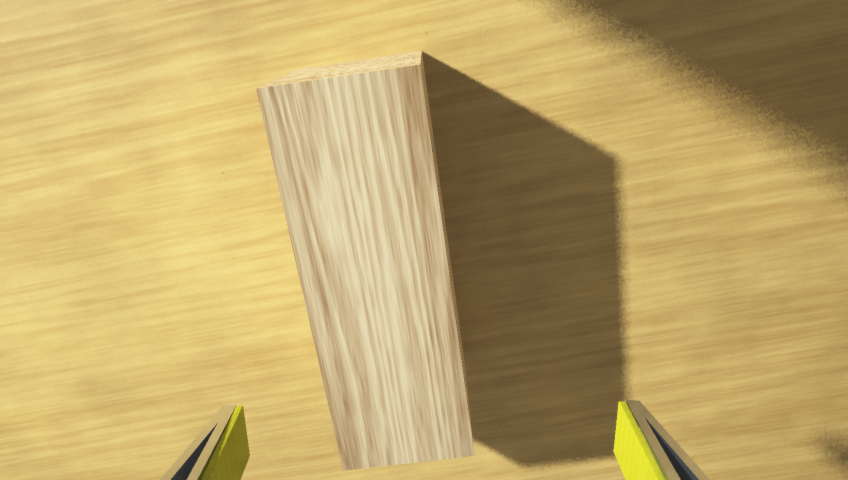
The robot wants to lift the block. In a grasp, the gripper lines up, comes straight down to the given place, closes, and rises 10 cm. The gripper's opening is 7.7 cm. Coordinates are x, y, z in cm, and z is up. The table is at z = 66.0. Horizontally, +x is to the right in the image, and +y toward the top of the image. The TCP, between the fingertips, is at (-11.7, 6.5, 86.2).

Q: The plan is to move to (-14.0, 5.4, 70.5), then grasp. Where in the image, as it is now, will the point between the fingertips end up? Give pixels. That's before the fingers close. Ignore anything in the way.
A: (377, 230)

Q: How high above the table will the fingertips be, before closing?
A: 4.5 cm

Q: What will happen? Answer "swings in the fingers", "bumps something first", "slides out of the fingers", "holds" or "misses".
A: holds

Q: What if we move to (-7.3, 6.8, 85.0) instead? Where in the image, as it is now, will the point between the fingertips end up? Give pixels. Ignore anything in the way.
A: (625, 384)

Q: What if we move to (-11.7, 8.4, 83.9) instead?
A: (430, 297)

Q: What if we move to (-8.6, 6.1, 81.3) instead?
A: (536, 331)

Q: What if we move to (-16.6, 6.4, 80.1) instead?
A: (266, 303)

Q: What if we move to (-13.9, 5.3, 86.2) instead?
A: (324, 474)
